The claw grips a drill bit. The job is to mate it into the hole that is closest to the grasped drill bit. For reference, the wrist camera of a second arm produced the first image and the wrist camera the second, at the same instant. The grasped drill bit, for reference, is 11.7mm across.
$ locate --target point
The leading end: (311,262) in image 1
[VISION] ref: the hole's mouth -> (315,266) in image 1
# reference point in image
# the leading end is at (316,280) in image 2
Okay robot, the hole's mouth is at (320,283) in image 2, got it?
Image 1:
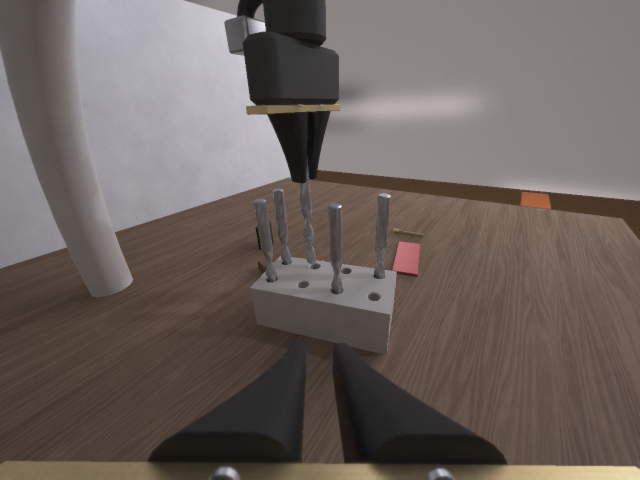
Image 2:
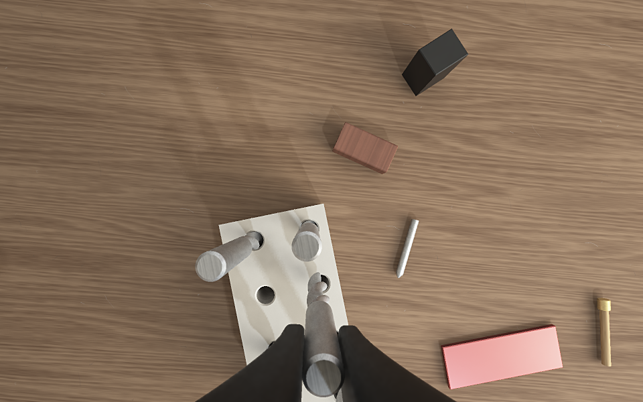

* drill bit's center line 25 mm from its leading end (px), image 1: (309,243)
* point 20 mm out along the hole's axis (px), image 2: (321,292)
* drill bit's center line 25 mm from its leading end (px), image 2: (317,290)
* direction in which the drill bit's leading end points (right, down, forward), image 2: [-0.03, 0.04, 1.00]
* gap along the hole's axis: 5.0 mm
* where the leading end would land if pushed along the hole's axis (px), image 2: (316,279)
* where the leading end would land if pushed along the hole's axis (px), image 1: (311,266)
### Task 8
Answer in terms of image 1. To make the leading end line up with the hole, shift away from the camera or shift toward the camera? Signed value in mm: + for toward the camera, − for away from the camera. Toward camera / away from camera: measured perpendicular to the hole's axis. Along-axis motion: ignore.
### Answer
-0.2
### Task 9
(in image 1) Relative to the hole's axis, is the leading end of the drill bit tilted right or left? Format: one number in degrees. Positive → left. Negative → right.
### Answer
-1
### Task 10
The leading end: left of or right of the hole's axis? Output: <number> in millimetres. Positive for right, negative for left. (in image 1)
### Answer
-3.9
